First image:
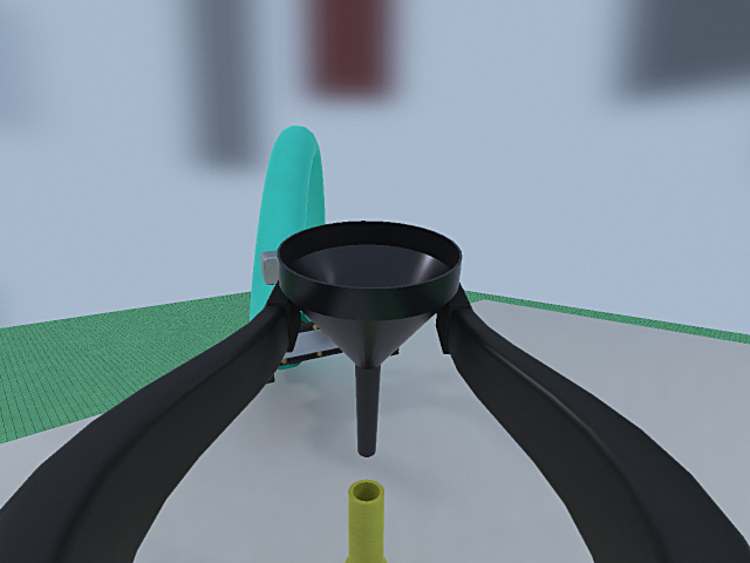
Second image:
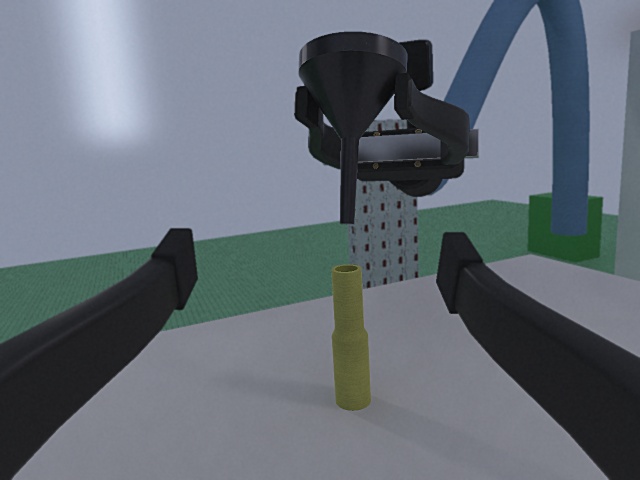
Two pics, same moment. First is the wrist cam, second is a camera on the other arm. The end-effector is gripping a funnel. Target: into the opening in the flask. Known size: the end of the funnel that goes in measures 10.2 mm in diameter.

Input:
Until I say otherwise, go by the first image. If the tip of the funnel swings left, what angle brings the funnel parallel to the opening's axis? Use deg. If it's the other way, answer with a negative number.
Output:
0
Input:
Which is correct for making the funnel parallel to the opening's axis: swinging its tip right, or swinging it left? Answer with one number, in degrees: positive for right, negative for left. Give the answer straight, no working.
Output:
0
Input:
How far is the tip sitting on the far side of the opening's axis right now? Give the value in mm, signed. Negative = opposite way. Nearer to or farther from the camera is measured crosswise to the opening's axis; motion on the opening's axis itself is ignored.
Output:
-5.1
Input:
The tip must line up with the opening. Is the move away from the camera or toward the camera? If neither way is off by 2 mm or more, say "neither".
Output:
away
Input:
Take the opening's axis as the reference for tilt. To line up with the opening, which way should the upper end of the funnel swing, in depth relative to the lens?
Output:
Away from the lens
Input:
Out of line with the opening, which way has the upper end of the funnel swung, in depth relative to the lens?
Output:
Toward the lens
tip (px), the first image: [366, 449]
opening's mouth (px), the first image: [366, 491]
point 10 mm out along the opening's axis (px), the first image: [366, 471]
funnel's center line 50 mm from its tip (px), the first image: [368, 355]
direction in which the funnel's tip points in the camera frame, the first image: [-0.02, 0.90, 0.43]
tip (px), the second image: [347, 224]
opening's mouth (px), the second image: [346, 268]
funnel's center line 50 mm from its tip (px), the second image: [350, 135]
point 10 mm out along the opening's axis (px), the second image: [345, 251]
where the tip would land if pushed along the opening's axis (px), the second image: [349, 266]
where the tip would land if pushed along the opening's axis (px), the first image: [366, 499]
